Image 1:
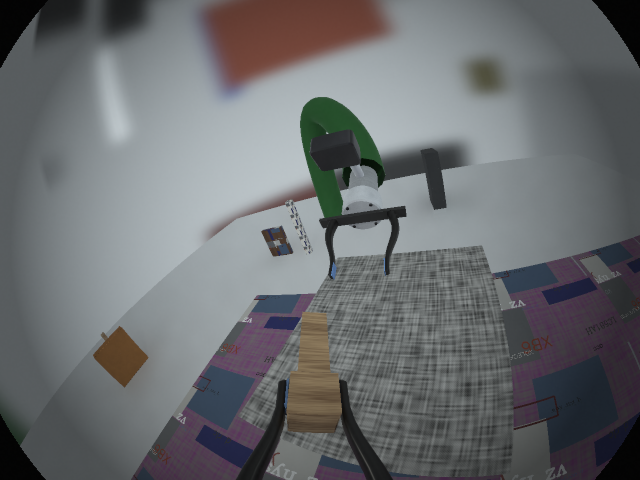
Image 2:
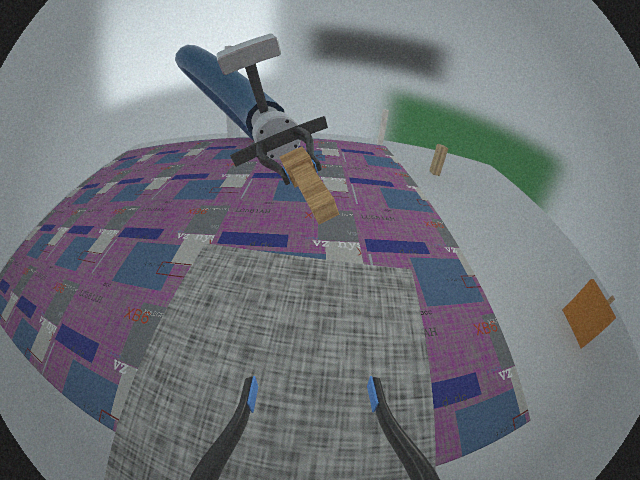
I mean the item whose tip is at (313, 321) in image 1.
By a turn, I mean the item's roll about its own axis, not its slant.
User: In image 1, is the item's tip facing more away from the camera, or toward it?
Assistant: Away
